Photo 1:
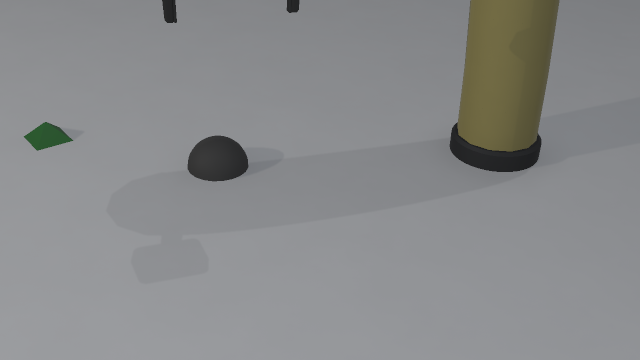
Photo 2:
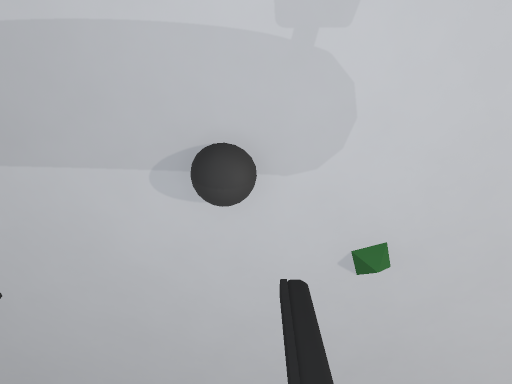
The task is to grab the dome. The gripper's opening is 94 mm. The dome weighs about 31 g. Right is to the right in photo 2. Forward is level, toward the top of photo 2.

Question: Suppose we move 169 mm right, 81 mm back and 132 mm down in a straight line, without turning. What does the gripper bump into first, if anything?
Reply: Nothing
